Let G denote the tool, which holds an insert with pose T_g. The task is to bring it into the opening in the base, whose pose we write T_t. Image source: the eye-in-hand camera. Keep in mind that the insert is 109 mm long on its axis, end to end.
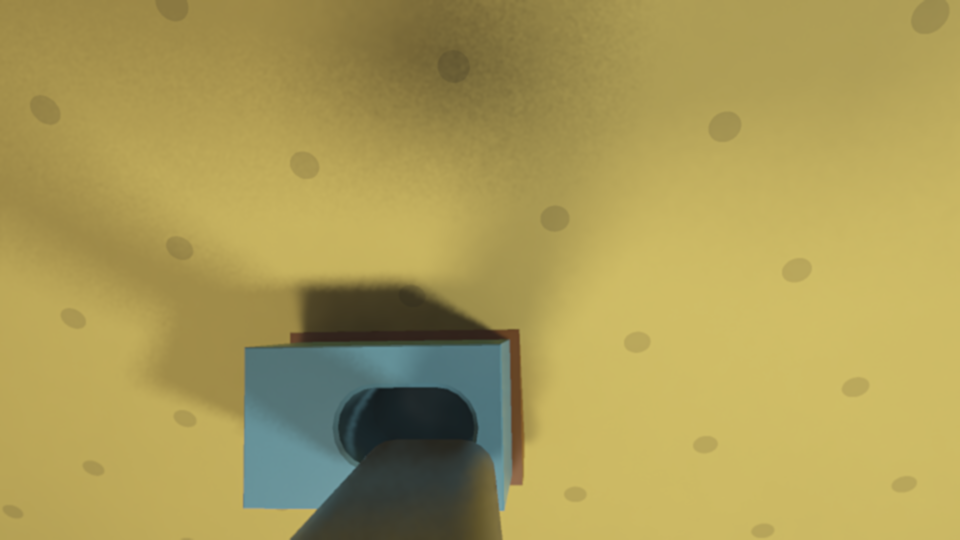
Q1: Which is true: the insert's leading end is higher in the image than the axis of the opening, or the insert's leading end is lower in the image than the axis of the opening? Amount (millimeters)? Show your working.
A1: Leading end at x=429, y=473, opening at x=404, y=427
Gap along the axis ≈ 10.2 mm
Pushed straight in, it lands at x=437, y=462
Its miss has a component of 34.2 px toward the bottom of the picture
Scale that way ≈ 4.86 px/mm
Offset = 34.2 / 4.86 = 7.0 mm
So: 7.0 mm lower

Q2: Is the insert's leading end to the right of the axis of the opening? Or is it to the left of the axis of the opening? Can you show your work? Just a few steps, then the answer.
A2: Leading end at x=429, y=473, opening at x=404, y=427
Gap along the axis ≈ 10.2 mm
Pushed straight in, it lands at x=437, y=462
Its miss has a component of 32.7 px right
Scale that way ≈ 4.73 px/mm
Offset = 32.7 / 4.73 = 6.9 mm
So: right

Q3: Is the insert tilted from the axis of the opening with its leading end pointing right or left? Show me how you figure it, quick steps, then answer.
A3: Leading end at x=429, y=473
30 mm back along its center line: x=414, y=513
If it were straight, that would be at x=395, y=517
The difference has a component of 18.3 px right
At about 6.57 px/mm, that's 18.3 / 6.57 = 2.8 mm
Its back end leans asin(2.8 / 30) = 5° that way, so its leading end points left
So: left

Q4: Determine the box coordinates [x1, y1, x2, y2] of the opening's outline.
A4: [337, 387, 473, 468]

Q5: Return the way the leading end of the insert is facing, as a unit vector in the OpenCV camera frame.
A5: [0.00, 0.09, 1.00]

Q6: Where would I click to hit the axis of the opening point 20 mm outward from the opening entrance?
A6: x=382, y=444
